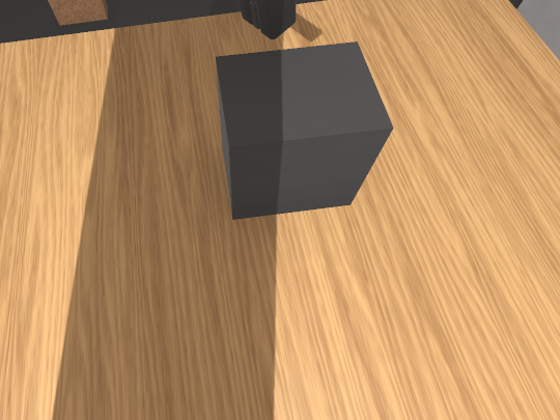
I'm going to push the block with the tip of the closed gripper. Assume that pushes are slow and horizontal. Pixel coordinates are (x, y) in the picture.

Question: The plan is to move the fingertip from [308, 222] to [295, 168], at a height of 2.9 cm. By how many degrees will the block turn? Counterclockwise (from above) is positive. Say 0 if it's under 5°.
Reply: 0
